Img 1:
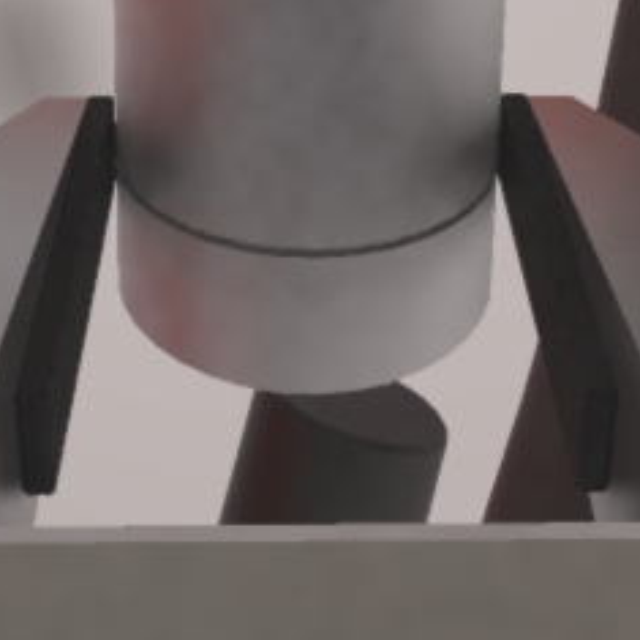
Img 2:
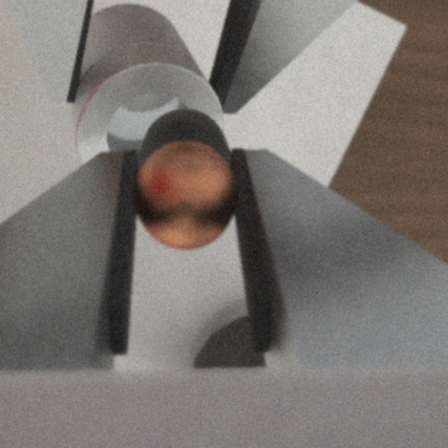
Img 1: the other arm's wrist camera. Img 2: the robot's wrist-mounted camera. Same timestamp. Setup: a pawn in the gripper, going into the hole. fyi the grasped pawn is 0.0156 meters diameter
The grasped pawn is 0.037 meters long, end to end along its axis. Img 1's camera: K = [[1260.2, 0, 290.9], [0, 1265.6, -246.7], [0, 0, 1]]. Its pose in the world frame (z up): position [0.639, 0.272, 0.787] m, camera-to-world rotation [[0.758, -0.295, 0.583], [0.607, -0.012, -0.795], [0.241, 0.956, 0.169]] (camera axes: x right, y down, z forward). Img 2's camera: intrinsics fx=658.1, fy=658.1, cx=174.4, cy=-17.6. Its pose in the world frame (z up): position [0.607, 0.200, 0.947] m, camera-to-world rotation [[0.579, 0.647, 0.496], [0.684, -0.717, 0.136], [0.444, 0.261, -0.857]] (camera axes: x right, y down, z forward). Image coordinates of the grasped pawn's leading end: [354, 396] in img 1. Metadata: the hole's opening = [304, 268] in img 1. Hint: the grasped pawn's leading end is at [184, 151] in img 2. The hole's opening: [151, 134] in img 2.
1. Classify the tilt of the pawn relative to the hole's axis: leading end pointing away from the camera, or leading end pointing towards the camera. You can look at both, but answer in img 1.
Away
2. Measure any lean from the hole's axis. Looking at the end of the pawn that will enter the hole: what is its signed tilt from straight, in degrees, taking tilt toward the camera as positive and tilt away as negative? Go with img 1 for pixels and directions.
-18°
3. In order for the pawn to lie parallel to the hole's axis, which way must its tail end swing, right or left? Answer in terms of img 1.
Right
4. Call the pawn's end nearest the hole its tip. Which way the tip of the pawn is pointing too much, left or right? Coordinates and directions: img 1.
It points too much to the right.
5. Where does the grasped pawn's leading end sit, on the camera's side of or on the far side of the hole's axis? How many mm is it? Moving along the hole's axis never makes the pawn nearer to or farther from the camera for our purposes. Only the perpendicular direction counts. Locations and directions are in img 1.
2 mm to the camera's side
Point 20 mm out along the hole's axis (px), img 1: [300, 486]
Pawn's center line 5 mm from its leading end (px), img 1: [337, 460]
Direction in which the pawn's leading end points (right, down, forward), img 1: [0.27, -0.96, 0.10]
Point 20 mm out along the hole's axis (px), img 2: [171, 192]
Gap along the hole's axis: 10 mm
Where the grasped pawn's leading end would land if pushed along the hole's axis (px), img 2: [173, 126]
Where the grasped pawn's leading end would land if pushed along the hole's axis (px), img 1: [357, 284]
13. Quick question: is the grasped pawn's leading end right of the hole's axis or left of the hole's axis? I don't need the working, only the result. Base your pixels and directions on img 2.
Right
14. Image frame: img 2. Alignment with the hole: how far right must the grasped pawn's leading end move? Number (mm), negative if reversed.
-5
